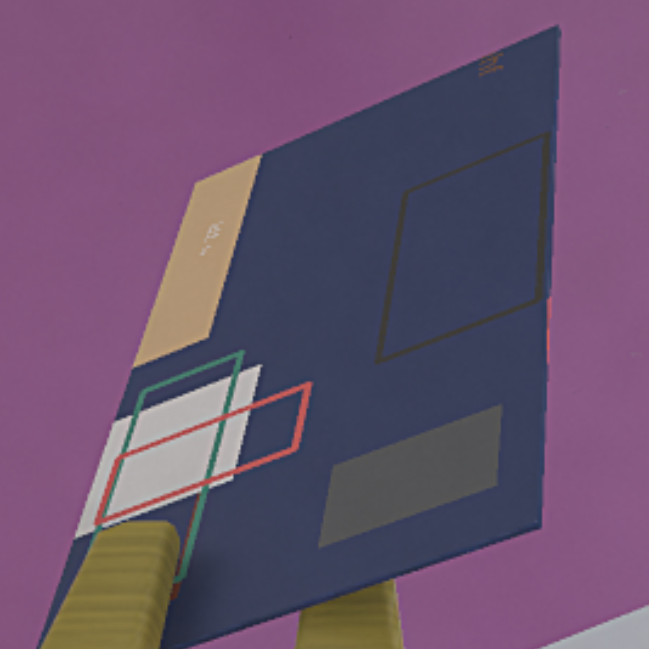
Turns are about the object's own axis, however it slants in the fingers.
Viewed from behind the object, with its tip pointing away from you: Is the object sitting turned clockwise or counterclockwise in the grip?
Counterclockwise
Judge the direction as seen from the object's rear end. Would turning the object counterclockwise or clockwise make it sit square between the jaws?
Clockwise
